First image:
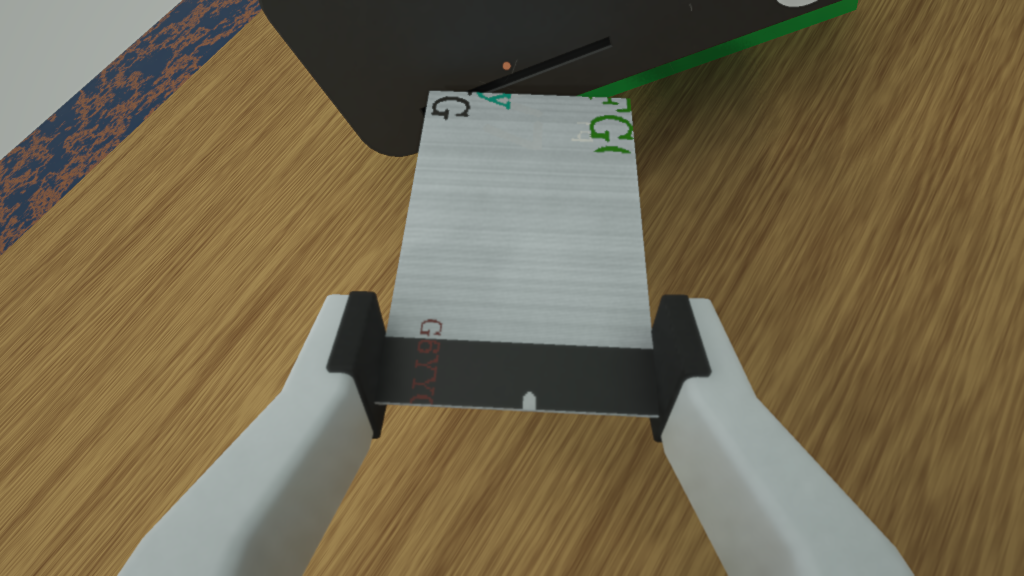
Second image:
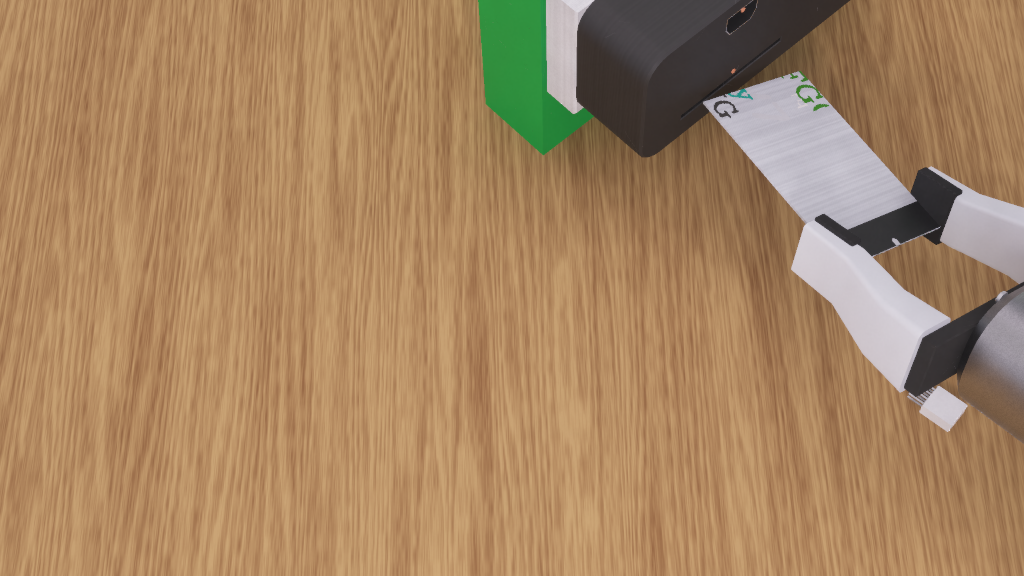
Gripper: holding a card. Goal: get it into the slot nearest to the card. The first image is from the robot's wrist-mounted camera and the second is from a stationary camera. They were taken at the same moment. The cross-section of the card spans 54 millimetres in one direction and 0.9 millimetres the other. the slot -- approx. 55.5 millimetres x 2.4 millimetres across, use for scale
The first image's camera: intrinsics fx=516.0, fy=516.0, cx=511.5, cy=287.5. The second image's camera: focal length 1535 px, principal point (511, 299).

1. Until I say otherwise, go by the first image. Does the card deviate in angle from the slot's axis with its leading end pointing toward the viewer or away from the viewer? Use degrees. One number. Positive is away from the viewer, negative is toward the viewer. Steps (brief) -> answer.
Leading end at (529, 95)
50 mm back along its center line: (522, 251)
If it were straight, that would be at (552, 237)
The difference has a component of 11.3 px away from the viewer
At about 2.87 px/mm, that's 11.3 / 2.87 = 3.9 mm
Its back end leans asin(3.9 / 50) = 4° that way, so its leading end points toward the viewer
Answer: -4
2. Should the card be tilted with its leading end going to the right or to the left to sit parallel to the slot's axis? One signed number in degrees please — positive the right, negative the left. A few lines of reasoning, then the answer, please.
Leading end at (529, 95)
50 mm back along its center line: (522, 251)
If it were straight, that would be at (552, 237)
The difference has a component of 32.1 px to the left
At about 4.57 px/mm, that's 32.1 / 4.57 = 7.0 mm
Its back end leans asin(7.0 / 50) = 8° that way, so its leading end points to the right
Answer: -8
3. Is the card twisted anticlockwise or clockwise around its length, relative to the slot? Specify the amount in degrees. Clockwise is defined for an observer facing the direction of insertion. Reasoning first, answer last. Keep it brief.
Across its leading end, its midline runs from (435, 91) to (624, 99)
Matched to the slot, that would run from (444, 117) to (625, 70)
So it's rolled about 20° clockwise
Answer: Clockwise, 20°
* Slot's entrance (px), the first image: (512, 78)
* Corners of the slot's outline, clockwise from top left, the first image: (420, 109), (609, 37), (611, 45), (424, 116)
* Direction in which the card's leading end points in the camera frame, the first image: [0.05, -0.87, 0.48]
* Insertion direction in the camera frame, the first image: [-0.08, -0.82, 0.57]
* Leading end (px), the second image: (752, 86)
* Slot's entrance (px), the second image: (731, 77)
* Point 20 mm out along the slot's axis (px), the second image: (769, 108)
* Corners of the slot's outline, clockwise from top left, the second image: (681, 115), (781, 37), (780, 41), (681, 119)
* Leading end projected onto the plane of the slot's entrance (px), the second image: (738, 74)
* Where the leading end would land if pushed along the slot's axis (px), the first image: (526, 78)
